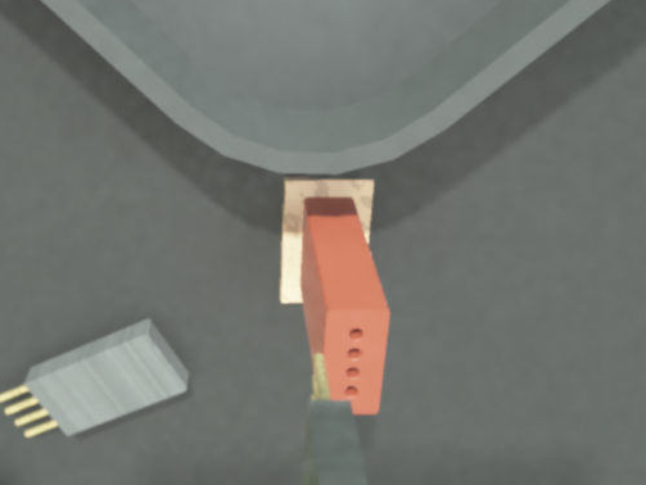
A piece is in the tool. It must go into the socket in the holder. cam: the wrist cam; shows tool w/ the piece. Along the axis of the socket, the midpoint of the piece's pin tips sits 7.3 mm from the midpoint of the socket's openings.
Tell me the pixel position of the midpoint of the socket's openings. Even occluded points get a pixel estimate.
(353, 364)

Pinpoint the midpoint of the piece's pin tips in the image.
(316, 388)

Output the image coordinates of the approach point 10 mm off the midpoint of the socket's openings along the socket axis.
(370, 436)

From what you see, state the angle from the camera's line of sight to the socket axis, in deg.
42 degrees

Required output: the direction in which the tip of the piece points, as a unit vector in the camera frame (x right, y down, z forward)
[-0.02, -0.51, 0.86]

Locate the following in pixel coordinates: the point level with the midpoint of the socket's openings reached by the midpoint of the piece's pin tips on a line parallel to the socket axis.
(308, 337)

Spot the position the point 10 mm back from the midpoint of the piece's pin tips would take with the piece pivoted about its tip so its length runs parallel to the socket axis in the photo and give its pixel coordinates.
(330, 473)

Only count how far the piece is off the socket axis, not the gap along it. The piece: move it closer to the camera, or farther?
Farther

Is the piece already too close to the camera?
Yes

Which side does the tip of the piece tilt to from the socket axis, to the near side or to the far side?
Near side

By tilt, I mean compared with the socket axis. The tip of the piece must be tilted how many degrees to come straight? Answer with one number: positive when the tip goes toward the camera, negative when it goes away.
-3°
